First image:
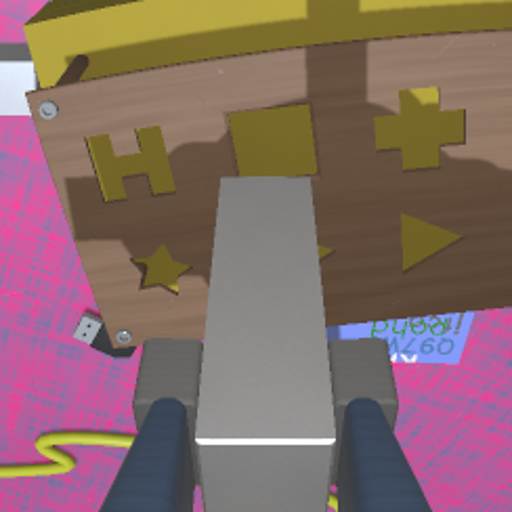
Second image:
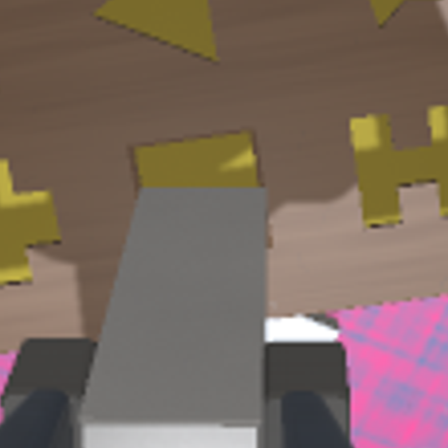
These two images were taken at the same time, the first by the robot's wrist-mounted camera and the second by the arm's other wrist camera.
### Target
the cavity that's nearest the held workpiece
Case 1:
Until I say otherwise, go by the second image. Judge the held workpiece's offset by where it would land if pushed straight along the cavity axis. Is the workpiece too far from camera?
No
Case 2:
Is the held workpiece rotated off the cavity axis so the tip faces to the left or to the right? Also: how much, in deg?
right, 0.6°
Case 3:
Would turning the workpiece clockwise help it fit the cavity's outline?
No.
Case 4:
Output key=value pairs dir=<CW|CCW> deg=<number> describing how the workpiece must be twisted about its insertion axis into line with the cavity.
dir=CCW deg=8.2
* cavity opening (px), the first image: x=273, y=146
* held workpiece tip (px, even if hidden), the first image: x=265, y=213
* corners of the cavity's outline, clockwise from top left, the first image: x=227, y=115, x=309, y=105, x=317, y=176, x=240, y=185
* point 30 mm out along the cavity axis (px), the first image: x=273, y=205
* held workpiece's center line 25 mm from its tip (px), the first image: x=265, y=279
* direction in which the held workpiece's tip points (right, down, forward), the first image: [0.00, -0.63, 0.77]
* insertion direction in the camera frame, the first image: [0.01, -0.63, 0.77]
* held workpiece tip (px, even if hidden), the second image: x=204, y=245
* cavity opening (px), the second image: x=200, y=196
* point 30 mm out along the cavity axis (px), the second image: x=193, y=261
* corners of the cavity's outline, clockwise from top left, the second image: x=133, y=150, x=249, y=133, x=267, y=242, x=153, y=258
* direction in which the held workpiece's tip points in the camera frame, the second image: [0.00, -0.31, 0.95]
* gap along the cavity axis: 29.2 mm
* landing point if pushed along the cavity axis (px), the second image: x=211, y=183
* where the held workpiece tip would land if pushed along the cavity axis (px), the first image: x=266, y=154
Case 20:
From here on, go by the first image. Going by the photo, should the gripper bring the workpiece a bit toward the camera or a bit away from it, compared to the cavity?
A bit toward the camera, 2.5 mm.
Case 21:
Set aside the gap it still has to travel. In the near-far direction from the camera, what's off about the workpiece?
It's too far from the camera.
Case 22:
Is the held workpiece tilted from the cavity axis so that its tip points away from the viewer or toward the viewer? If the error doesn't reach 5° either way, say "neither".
neither
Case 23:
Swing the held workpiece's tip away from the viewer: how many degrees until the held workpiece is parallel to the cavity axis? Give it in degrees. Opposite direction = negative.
0.1
